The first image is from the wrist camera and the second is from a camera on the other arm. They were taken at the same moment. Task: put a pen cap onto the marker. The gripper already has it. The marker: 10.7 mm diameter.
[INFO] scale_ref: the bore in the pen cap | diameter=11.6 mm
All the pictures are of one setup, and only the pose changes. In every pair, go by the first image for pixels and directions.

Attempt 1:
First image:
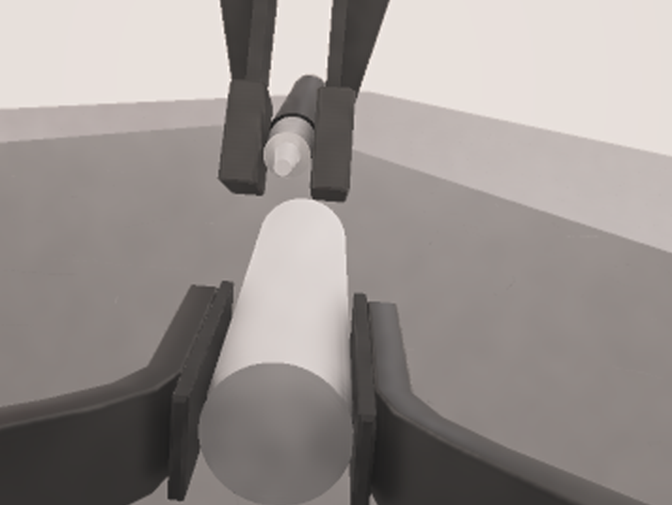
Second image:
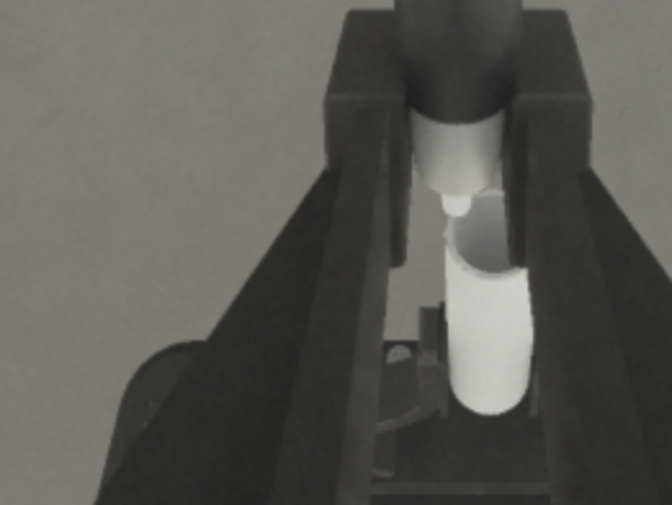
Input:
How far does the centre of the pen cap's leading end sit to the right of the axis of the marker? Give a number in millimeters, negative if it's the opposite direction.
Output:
6.4

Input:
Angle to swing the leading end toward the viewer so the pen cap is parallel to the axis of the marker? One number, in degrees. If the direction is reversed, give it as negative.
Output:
-0.2
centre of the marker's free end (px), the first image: (282, 167)
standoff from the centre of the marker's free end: 18.3 mm

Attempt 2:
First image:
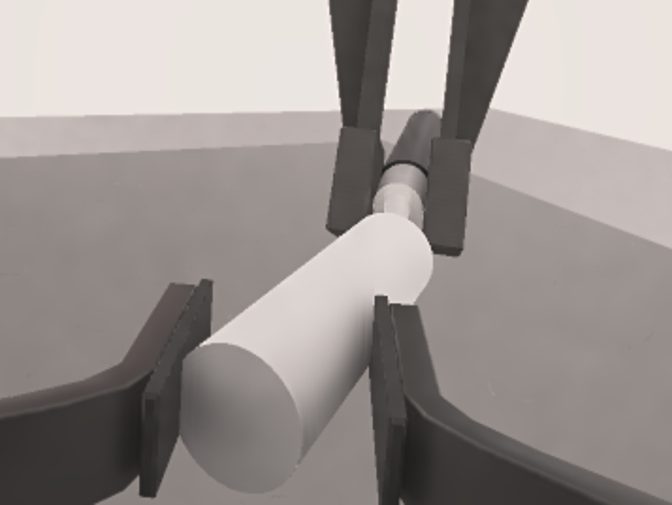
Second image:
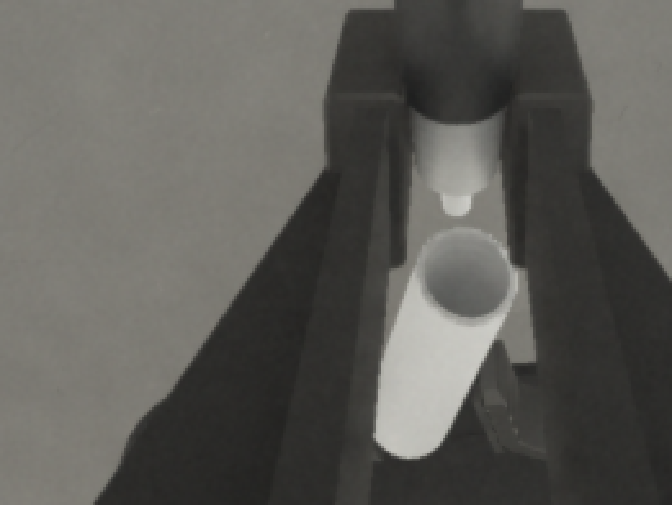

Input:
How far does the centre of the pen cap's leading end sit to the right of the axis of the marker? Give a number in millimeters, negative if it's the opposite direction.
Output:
1.3
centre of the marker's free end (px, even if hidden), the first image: (392, 222)
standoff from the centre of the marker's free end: 16.4 mm
